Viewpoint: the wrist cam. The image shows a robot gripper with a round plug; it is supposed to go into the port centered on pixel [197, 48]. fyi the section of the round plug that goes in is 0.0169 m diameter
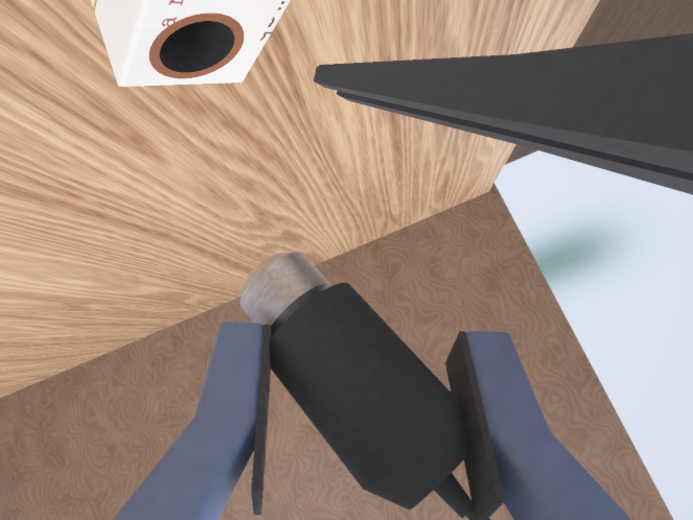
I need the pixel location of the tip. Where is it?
[266, 273]
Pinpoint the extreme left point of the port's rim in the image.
[160, 60]
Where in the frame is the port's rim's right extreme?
[234, 35]
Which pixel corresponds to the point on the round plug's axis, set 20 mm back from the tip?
[328, 346]
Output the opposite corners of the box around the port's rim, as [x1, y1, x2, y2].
[159, 20, 234, 72]
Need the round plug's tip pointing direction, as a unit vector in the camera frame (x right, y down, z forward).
[-0.62, -0.65, 0.45]
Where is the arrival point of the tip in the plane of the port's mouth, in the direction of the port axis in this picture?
[191, 71]
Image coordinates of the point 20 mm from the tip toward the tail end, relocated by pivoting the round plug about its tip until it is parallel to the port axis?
[300, 366]
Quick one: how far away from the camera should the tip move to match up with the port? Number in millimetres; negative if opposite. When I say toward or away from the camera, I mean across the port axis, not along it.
-7.8
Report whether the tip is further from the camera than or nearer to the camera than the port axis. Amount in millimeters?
7.8 mm further
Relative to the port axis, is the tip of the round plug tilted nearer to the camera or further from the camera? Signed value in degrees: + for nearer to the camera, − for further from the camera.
-13.3
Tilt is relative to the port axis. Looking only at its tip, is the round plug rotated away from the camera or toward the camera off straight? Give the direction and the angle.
Away from the camera, 13.3°
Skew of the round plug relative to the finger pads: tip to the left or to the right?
Left
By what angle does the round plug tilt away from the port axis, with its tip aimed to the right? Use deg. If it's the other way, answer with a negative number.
-18.5
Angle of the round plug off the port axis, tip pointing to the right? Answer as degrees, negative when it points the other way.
-18.5
